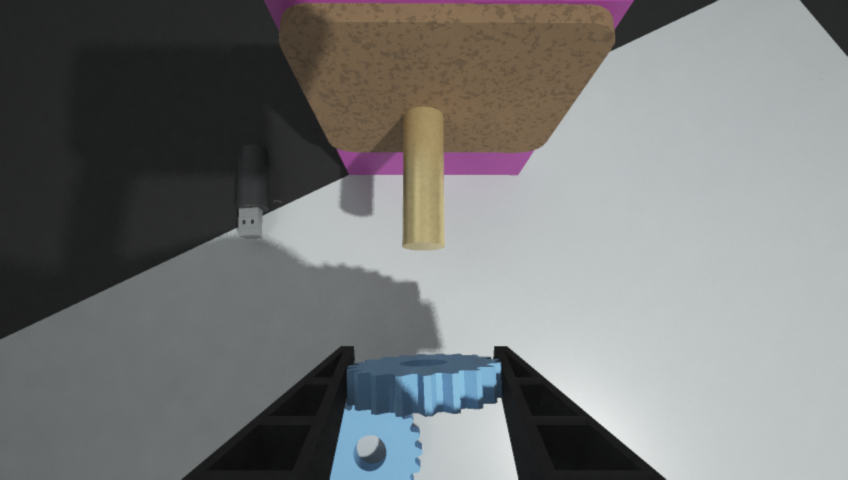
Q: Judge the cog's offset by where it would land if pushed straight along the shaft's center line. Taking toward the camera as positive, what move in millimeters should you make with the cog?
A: -3.1 mm
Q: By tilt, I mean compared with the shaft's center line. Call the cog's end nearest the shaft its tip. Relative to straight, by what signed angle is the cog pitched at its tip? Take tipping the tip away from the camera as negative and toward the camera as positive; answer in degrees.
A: +1.9°
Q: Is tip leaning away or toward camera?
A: toward
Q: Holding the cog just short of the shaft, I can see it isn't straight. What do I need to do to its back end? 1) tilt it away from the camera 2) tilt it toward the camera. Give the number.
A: 2
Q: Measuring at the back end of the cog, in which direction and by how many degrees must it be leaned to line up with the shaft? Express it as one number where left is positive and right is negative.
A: +2.2°
